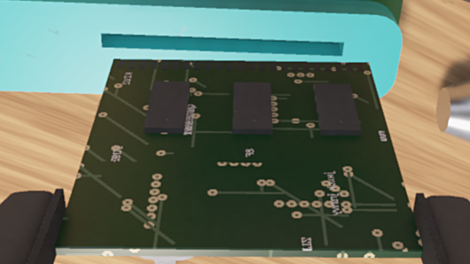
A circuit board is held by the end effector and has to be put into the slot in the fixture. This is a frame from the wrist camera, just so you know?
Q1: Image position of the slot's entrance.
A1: [223, 44]
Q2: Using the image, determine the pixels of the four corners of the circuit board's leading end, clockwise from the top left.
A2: [116, 58], [366, 61], [365, 69], [116, 65]
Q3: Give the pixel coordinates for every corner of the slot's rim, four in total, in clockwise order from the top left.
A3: [100, 33], [344, 42], [342, 56], [101, 47]
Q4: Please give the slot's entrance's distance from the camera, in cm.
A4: 14.9 cm
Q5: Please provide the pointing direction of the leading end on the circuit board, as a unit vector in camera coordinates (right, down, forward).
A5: [-0.01, -0.57, 0.82]
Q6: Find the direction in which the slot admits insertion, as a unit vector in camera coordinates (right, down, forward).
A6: [-0.04, -0.54, 0.84]
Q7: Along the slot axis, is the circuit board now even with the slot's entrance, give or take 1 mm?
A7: No
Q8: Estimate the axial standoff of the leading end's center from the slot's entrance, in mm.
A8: 12.7 mm
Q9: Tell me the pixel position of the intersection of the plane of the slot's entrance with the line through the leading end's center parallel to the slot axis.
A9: [240, 35]
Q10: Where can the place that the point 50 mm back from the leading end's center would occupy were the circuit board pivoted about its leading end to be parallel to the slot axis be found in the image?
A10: [251, 239]
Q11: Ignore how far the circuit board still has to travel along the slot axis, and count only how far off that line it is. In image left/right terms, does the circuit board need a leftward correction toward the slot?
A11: Yes
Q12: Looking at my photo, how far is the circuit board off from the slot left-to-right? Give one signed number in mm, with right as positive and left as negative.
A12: +3.4 mm
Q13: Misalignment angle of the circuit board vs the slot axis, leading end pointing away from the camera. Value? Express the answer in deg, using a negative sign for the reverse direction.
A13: -2
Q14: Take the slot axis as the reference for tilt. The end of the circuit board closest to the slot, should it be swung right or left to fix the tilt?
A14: It should be swung left.
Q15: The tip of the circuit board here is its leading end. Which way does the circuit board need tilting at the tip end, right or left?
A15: Left
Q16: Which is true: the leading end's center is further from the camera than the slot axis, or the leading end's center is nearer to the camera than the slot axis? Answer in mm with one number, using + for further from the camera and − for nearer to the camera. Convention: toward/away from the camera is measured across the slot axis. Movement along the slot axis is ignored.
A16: -2.1
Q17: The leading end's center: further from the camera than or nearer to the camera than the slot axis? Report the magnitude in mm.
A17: Nearer, 2.1 mm
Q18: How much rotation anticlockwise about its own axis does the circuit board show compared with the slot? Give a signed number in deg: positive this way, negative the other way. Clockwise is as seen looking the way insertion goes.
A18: 2
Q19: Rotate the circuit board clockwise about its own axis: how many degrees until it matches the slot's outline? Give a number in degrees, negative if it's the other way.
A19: 2
